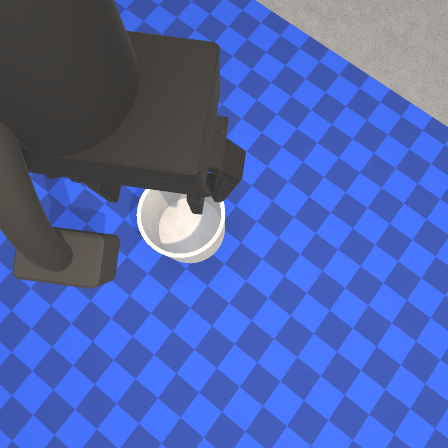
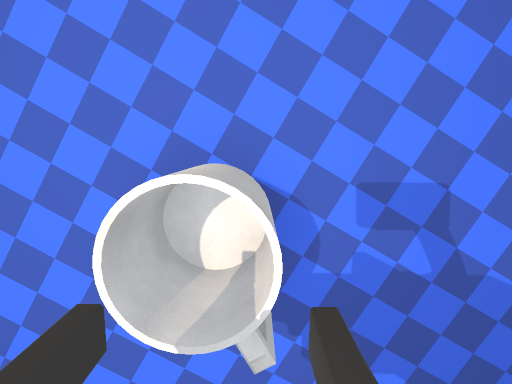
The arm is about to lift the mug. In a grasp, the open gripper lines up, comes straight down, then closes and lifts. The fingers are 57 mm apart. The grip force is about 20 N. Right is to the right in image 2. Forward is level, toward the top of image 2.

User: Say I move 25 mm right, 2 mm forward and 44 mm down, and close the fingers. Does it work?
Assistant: Yes

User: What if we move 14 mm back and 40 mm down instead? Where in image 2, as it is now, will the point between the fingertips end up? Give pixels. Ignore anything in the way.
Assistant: (224, 301)
